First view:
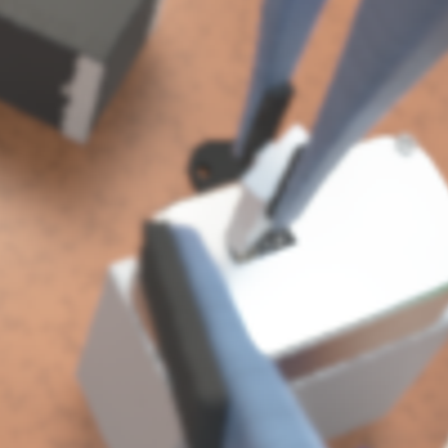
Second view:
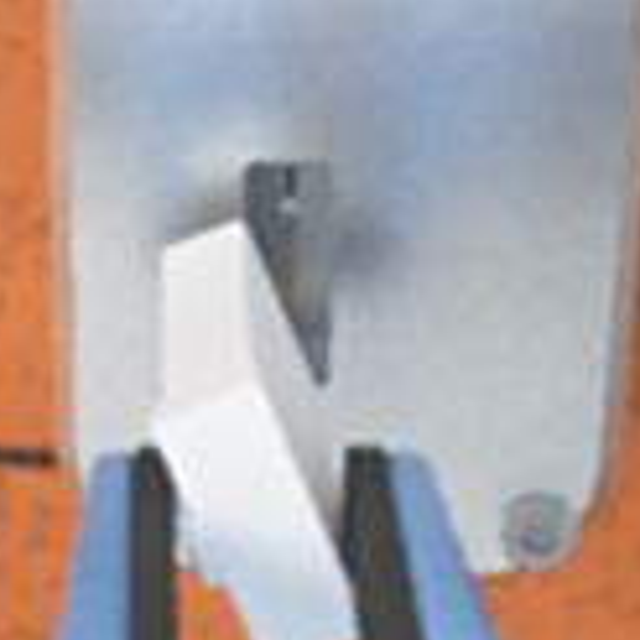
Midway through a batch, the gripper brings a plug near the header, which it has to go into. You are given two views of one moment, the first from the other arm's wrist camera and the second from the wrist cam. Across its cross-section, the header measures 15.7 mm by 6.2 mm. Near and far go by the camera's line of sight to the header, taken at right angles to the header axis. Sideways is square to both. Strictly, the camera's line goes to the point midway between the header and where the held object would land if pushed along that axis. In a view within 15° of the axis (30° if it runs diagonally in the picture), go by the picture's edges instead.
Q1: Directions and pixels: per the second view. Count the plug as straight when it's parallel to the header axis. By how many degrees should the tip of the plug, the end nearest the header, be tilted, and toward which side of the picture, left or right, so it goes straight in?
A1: 4° to the right

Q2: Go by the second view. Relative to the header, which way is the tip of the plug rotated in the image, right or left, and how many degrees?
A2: Left, 4 degrees

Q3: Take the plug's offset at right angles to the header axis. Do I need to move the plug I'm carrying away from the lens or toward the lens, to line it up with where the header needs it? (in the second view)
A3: I need to move it toward the lens.

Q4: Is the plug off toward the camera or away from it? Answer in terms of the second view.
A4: away

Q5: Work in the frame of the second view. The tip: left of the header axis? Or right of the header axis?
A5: left

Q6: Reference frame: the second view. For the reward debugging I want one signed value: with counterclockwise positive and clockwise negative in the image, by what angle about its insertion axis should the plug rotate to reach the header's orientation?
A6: -23°

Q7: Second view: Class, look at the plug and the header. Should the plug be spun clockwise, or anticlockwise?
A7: clockwise

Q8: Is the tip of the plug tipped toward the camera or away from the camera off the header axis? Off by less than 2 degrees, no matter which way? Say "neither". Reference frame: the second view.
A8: toward

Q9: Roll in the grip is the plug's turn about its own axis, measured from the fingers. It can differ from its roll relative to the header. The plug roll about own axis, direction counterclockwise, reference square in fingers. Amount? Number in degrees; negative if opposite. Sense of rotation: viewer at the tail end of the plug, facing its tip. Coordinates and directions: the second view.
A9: +23
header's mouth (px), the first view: [262, 244]
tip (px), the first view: [254, 223]
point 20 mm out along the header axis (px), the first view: [287, 192]
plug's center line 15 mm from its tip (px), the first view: [269, 190]
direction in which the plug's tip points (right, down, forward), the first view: [0.02, 0.45, 0.89]
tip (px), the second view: [246, 333]
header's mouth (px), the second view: [287, 276]
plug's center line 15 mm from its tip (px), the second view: [255, 438]
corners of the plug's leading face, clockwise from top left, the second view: [161, 249], [242, 217], [327, 414], [249, 443]
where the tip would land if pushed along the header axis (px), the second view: [248, 307]
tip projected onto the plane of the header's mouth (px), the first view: [247, 237]
